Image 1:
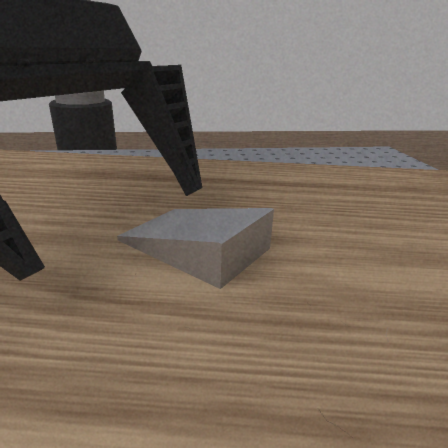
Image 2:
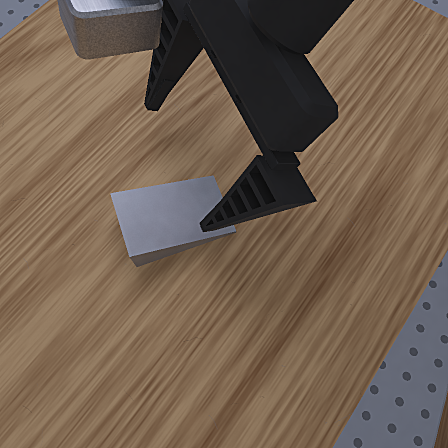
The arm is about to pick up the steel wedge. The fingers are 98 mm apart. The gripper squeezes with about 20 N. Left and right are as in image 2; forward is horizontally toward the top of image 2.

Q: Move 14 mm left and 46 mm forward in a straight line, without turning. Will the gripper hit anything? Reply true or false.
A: false
